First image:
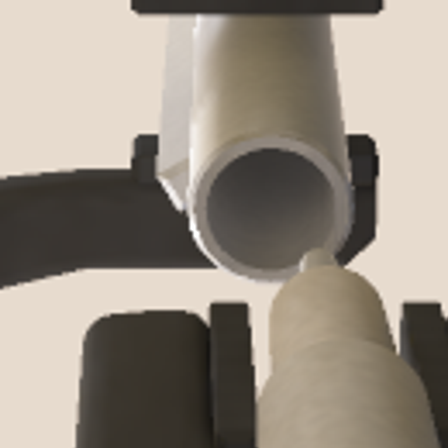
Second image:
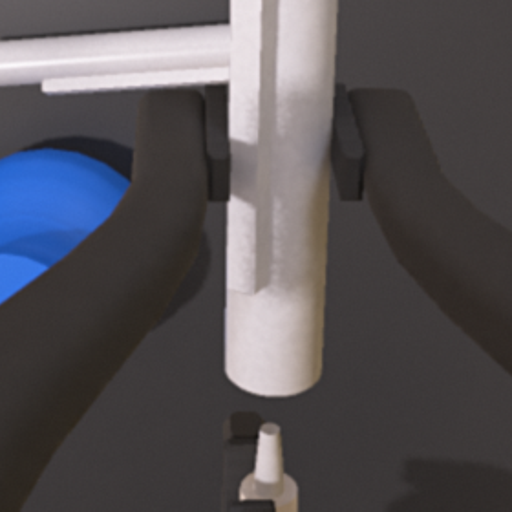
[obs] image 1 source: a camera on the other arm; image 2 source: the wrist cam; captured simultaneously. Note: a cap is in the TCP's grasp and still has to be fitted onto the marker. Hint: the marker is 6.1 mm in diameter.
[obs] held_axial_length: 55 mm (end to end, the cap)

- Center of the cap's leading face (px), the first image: (271, 209)
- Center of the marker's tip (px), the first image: (318, 265)
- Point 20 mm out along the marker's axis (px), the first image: (298, 138)
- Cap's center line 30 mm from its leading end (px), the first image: (263, 43)
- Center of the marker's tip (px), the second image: (270, 429)
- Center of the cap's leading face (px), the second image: (273, 370)
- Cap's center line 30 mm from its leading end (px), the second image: (282, 65)
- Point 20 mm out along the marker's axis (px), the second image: (273, 245)
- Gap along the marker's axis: 8.0 mm
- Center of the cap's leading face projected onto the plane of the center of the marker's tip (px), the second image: (271, 442)
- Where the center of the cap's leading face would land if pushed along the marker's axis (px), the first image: (277, 265)

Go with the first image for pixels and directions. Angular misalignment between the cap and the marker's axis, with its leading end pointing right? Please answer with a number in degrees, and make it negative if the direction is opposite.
-1

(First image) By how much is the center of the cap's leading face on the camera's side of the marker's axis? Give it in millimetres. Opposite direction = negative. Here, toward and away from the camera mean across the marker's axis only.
0.3

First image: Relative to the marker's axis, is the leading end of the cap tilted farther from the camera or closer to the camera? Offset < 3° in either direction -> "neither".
neither
